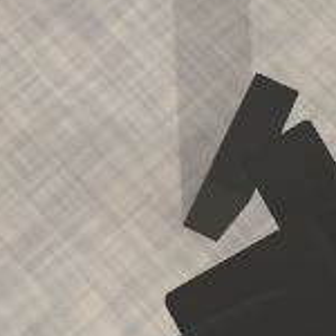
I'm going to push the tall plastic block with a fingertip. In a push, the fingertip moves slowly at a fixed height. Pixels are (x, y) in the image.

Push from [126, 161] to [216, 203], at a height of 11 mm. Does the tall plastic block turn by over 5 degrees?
Yes
